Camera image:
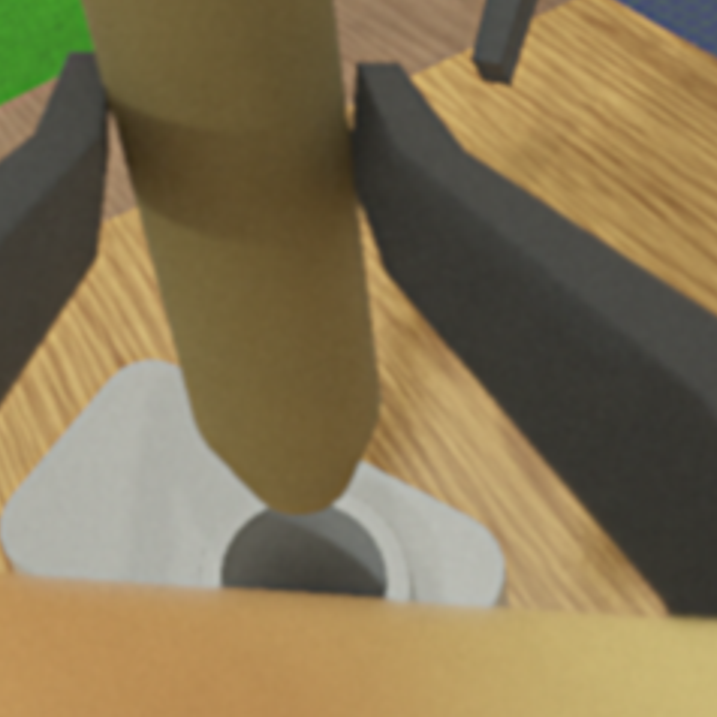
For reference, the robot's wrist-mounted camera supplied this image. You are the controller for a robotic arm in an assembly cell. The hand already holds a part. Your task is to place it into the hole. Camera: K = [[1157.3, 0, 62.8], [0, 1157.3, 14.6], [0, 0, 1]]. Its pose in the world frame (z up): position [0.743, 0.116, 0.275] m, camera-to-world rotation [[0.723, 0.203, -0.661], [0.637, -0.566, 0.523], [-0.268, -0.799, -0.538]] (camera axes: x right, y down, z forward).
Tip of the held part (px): [297, 463]
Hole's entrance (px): [301, 577]
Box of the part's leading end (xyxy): [241, 416, 354, 515]
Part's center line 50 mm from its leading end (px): [260, 270]
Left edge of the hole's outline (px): [220, 596]
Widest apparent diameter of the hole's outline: 169 px
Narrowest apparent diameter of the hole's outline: 162 px
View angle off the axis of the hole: 30°
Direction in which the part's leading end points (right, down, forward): [0.23, 0.81, 0.54]
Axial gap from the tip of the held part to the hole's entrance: 37 mm
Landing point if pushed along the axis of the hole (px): [327, 576]
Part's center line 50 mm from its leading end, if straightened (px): [246, 273]

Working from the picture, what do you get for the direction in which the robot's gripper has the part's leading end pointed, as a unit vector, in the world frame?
[-0.03, -0.03, -1.00]

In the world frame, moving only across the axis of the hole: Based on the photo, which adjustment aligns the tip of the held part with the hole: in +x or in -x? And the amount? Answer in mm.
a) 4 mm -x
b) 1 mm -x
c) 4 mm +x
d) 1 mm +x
a

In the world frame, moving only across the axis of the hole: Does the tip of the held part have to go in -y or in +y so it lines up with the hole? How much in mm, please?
-y, 3 mm

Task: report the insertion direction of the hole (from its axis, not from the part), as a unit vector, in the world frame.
[0.00, 0.00, -1.00]

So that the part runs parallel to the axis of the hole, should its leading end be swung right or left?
Right

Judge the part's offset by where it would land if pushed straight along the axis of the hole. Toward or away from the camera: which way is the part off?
Toward the camera

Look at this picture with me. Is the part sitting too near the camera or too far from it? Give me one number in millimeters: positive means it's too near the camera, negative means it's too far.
+1 mm
